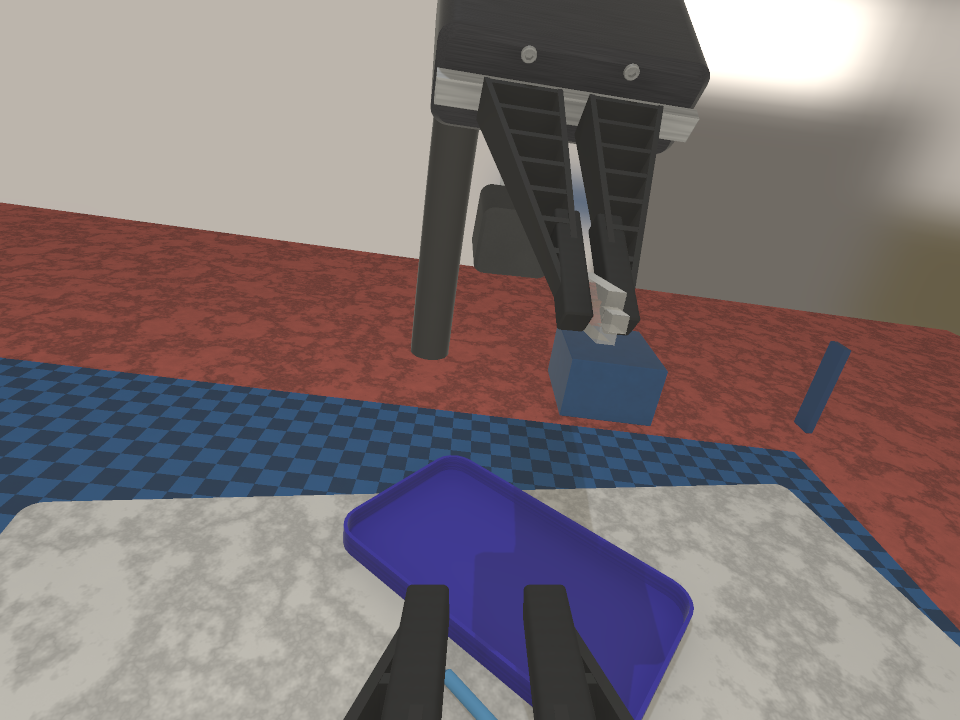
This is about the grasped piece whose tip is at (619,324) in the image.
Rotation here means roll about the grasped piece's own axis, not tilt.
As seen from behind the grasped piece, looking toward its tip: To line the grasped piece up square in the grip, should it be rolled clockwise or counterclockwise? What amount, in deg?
Clockwise, 1°
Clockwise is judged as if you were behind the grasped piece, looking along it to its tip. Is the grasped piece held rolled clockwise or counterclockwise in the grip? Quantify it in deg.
Counterclockwise, 1°
